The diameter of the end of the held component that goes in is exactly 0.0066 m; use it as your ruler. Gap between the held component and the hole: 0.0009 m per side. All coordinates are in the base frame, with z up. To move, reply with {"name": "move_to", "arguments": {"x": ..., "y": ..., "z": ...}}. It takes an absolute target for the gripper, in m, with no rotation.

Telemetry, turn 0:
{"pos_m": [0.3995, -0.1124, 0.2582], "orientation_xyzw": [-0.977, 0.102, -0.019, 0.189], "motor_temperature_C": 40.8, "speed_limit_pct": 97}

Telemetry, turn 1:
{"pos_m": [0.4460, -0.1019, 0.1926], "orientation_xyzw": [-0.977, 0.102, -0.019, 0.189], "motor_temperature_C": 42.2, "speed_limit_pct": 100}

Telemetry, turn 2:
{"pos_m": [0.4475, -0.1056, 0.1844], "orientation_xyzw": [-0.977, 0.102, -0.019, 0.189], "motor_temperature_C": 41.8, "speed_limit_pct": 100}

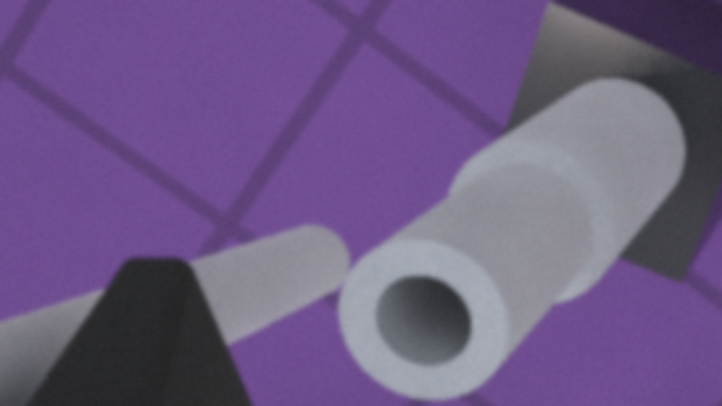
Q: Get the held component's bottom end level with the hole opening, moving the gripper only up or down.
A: {"name": "move_to", "arguments": {"x": 0.4475, "y": -0.1056, "z": 0.1686}}
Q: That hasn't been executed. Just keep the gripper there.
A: {"name": "move_to", "arguments": {"x": 0.4475, "y": -0.1056, "z": 0.1844}}
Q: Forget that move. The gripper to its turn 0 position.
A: {"name": "move_to", "arguments": {"x": 0.3995, "y": -0.1124, "z": 0.2582}}
